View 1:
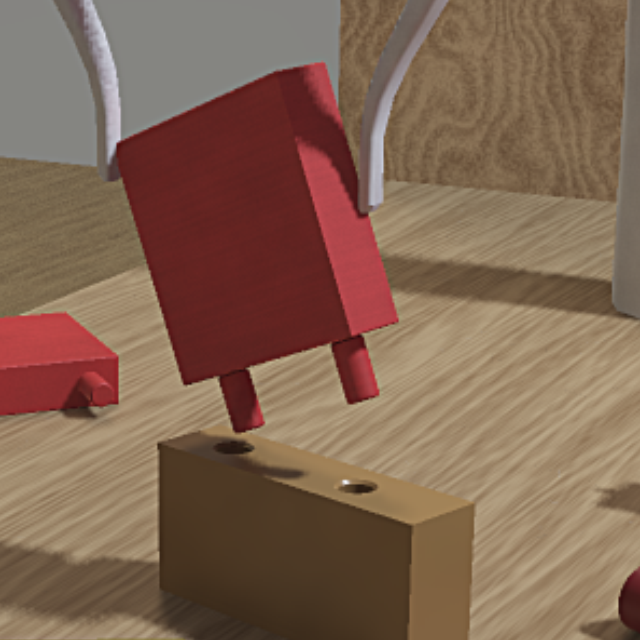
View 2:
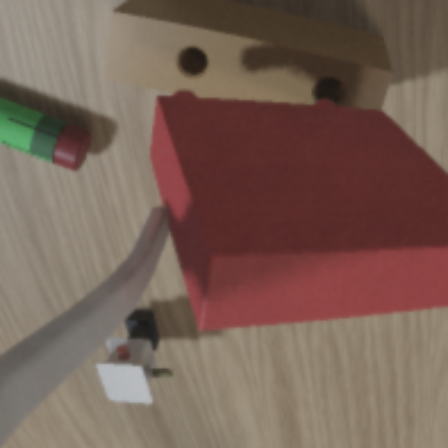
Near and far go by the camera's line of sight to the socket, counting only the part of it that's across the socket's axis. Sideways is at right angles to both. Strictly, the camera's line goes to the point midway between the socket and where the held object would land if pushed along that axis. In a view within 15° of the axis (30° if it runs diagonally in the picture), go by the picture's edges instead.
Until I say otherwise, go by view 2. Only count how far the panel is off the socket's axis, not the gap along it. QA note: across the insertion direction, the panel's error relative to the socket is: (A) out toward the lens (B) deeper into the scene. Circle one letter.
B

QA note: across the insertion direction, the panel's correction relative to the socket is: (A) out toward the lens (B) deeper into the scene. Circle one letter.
A

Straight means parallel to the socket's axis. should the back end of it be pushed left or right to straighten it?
left

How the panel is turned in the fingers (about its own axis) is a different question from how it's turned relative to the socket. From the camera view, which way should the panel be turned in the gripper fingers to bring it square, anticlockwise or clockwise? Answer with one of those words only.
anticlockwise

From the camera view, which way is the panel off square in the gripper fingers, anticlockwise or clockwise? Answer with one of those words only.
clockwise
